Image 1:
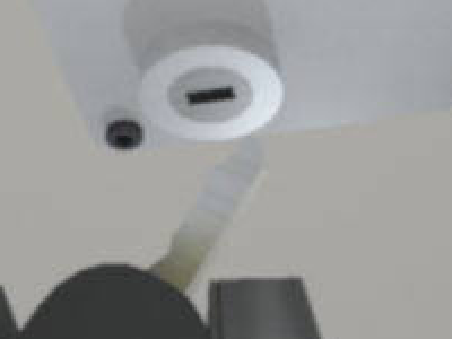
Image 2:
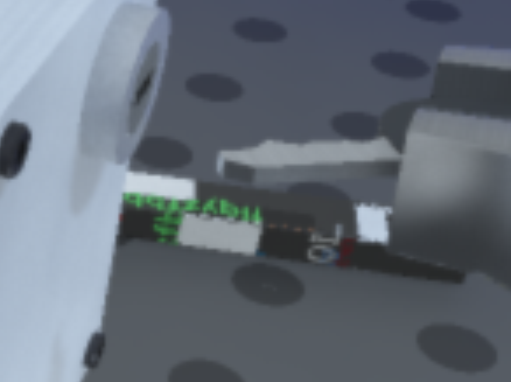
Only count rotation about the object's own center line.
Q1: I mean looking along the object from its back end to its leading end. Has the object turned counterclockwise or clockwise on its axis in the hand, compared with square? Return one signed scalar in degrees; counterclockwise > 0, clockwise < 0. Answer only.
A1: 11
